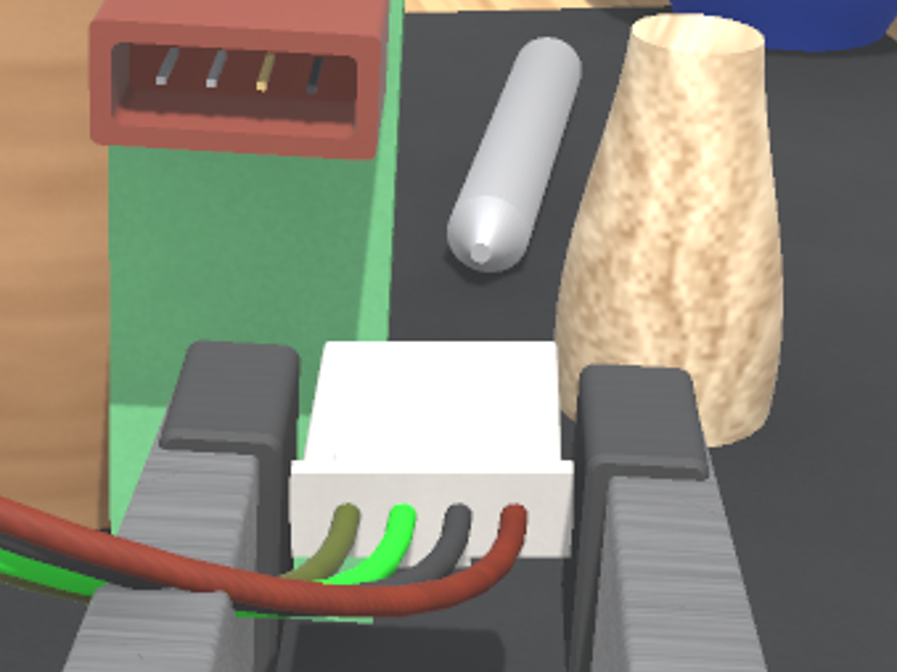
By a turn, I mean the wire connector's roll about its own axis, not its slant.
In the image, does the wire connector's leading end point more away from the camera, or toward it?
away
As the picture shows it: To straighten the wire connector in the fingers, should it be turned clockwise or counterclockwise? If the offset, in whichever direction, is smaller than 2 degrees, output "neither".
clockwise
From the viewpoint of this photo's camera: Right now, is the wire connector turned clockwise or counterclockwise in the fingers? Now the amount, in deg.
counterclockwise, 4 degrees
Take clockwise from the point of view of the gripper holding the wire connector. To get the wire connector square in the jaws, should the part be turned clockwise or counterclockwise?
clockwise
